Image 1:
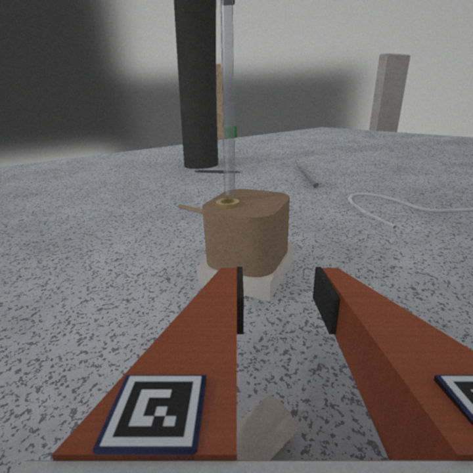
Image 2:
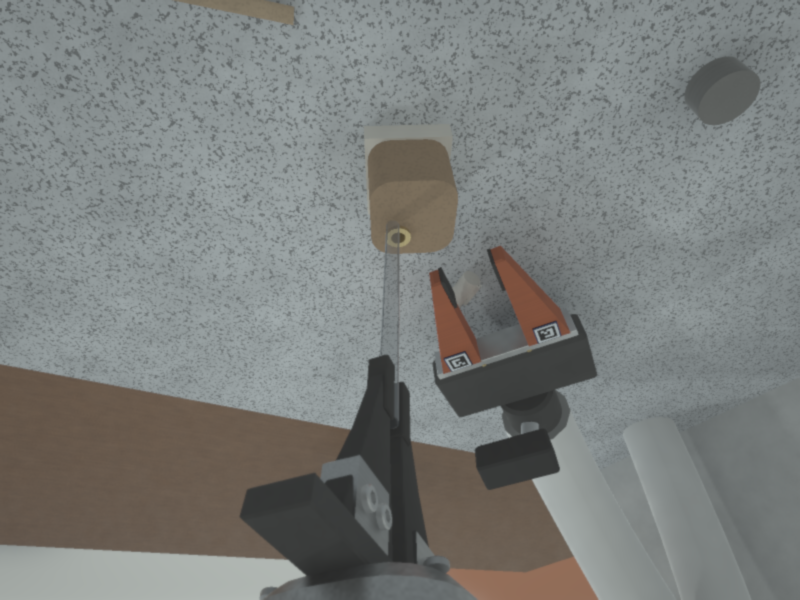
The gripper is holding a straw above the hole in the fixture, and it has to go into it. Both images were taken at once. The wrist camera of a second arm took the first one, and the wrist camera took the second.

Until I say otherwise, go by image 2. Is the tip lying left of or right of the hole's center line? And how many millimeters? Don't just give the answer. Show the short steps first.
Tip at (392, 226), hole at (398, 238)
Gap along the axis ≈ 0.9 mm
Pushed straight in, it lands at (392, 225)
Its miss has a component of 4.2 px left
Scale that way ≈ 1.92 px/mm
Offset = 4.2 / 1.92 = 2.2 mm
Answer: 2.2 mm left

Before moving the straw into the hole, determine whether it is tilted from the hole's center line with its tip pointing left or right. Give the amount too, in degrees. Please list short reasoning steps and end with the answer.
Tip at (392, 226)
50 mm back along its center line: (391, 282)
If it were straight, that would be at (399, 300)
The difference has a component of 6.4 px left
At about 2.29 px/mm, that's 6.4 / 2.29 = 2.8 mm
Its back end leans asin(2.8 / 50) = 3° that way, so its tip points right
Answer: 3° right

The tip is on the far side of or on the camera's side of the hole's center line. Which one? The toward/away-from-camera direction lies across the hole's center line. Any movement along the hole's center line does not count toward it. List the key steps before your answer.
Image 2: tip at (392, 226), hole at (398, 238)
Image 1: tip at (229, 194), hole at (227, 201)
Let g be the gap along the axis, d the offset away from image 2's camera, and s the offset to the right in image 2
s ≈ -2.2 mm
In image 2 it looks -6.3 mm out along the axis: 0.68 g + 0.74 d = -6.3
In image 1 it looks 3.8 mm out along the axis: 0.95 g - 0.29 d - 0.12 s = 3.8
Solving: g = 0.9 mm, d = -9.3 mm
Answer: camera's side

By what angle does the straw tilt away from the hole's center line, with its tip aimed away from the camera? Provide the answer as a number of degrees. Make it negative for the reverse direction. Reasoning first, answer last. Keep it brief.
If it were straight, the straw would be seen about 41° from end-on
It's seen about 28° from end-on
Its back end leans 41 - 28 = 13° towards the camera, so its tip points away from the camera
Answer: 13

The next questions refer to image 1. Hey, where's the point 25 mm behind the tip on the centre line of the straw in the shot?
(229, 151)

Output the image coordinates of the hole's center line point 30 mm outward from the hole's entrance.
(224, 147)

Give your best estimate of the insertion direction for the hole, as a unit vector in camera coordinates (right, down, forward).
[0.04, 0.91, 0.42]

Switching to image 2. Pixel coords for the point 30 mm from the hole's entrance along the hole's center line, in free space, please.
(402, 279)

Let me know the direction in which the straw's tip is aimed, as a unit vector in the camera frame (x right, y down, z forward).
[0.00, -0.60, 0.80]

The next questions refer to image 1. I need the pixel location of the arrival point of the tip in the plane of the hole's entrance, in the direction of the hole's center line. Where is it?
(229, 196)
